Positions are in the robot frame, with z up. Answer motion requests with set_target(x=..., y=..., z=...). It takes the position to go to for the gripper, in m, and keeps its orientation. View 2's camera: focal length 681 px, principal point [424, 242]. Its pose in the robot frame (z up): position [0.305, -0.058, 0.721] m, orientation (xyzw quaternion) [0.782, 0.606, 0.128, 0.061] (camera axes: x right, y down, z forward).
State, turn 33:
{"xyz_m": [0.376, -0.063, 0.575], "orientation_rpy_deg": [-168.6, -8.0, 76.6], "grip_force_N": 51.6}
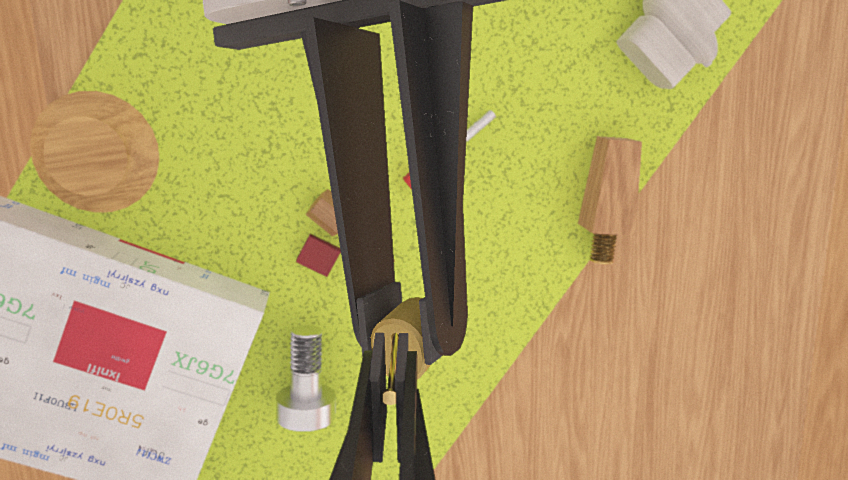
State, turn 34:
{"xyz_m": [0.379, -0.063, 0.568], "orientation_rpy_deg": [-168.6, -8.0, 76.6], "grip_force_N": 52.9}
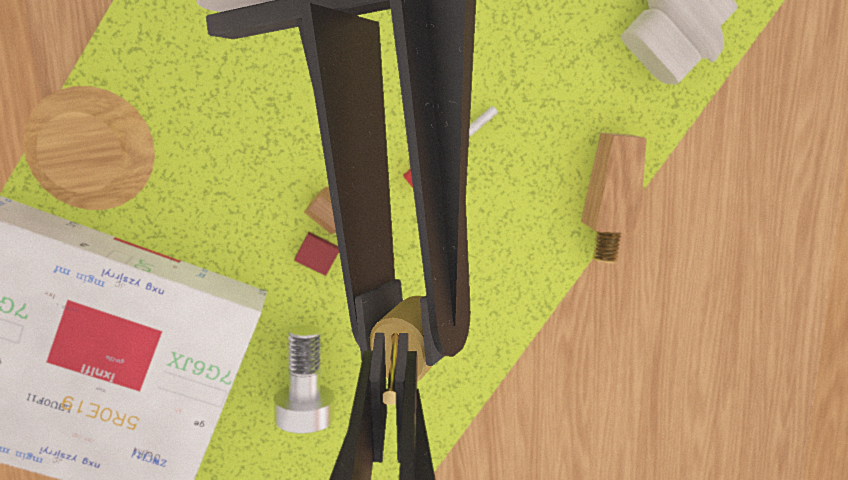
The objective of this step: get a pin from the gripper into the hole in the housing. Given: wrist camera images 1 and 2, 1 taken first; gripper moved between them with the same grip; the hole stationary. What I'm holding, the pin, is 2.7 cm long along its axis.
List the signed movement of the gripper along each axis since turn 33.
[0.003, 0.000, -0.007]
